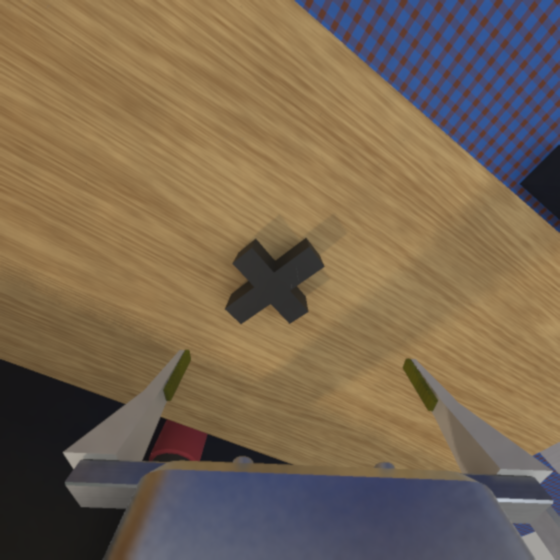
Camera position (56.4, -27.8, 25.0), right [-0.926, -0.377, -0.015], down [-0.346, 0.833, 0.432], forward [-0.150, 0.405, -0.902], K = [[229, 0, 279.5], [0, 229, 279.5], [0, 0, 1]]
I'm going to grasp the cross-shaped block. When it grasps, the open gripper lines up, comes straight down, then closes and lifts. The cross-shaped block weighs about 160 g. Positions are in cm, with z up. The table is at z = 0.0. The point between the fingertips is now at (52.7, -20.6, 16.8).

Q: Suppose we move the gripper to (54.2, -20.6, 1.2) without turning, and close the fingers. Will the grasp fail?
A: Yes

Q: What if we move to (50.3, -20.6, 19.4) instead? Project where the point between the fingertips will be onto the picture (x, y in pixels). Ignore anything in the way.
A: (355, 426)

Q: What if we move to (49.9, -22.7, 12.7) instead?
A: (348, 299)

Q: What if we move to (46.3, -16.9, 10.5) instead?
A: (344, 355)

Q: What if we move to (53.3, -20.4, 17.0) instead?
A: (283, 359)
